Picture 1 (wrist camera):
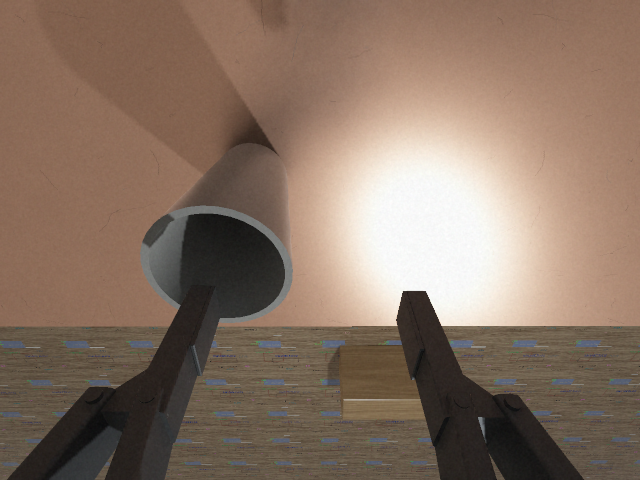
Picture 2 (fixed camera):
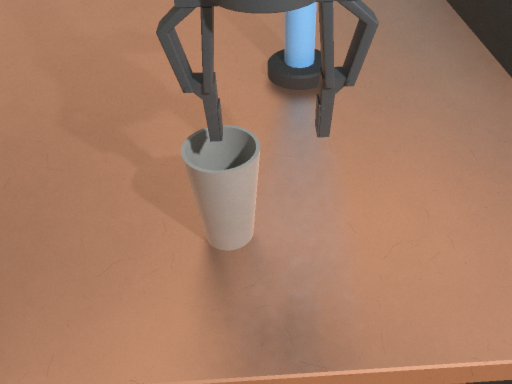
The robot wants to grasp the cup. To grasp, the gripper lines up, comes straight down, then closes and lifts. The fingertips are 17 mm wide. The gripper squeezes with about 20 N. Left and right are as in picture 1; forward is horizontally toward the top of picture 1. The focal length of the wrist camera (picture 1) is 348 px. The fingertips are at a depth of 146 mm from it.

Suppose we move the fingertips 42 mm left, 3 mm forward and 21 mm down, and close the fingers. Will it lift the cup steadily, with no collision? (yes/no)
yes

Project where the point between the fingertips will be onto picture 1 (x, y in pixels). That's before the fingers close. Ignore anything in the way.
(220, 265)

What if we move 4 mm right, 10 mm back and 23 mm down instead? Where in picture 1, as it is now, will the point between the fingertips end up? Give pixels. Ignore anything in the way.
(317, 284)

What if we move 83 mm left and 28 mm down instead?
(138, 263)

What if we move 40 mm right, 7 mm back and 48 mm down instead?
(385, 249)

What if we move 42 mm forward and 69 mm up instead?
(297, 406)

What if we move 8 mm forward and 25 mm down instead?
(310, 252)

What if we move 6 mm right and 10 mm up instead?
(323, 321)
